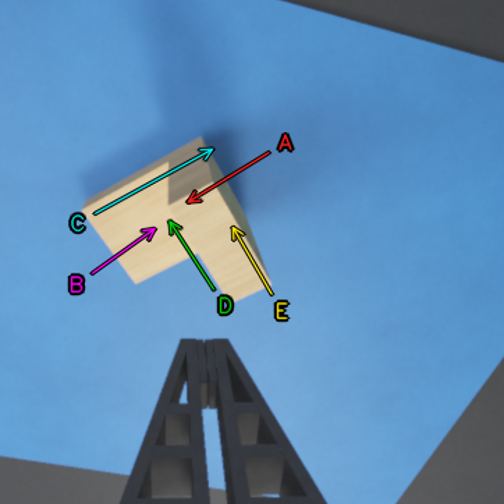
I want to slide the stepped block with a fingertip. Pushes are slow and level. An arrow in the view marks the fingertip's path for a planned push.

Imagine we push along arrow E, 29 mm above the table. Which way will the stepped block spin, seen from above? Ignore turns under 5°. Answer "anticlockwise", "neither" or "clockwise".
anticlockwise
